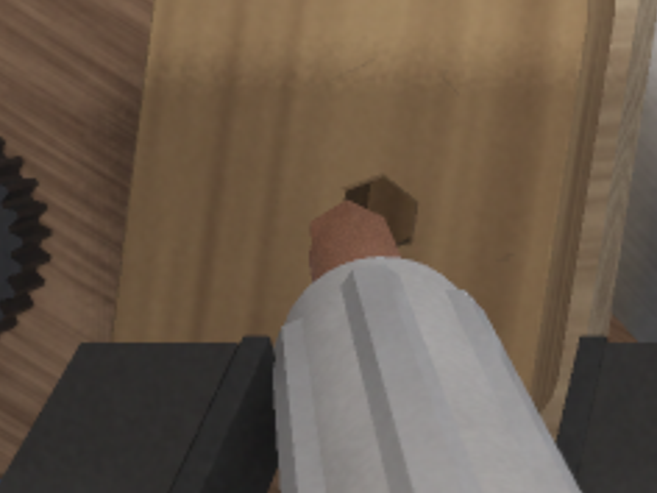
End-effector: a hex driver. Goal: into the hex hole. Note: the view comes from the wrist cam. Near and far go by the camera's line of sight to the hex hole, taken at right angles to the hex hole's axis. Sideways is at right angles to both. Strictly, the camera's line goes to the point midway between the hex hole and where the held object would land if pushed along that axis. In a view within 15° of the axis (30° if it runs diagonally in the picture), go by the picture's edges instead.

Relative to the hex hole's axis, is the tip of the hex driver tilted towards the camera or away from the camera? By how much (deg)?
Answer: 17 degrees away
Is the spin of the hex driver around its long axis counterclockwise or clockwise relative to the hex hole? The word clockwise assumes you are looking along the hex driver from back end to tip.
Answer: Counterclockwise
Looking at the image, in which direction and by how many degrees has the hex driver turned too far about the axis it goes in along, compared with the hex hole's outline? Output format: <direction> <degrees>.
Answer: counterclockwise 10
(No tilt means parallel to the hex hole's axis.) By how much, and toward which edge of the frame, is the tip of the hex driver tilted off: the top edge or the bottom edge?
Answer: 12° toward the top edge
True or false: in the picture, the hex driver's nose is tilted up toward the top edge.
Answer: True
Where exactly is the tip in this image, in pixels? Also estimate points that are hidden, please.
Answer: (348, 238)
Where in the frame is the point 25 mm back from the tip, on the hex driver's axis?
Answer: (362, 289)
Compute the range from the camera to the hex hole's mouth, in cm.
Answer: 21.9 cm
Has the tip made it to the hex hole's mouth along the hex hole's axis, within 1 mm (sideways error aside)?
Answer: No
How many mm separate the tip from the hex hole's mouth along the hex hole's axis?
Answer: 10.5 mm
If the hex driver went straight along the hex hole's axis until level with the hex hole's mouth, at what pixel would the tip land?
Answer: (375, 224)
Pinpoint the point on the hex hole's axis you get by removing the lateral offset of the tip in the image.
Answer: (348, 231)
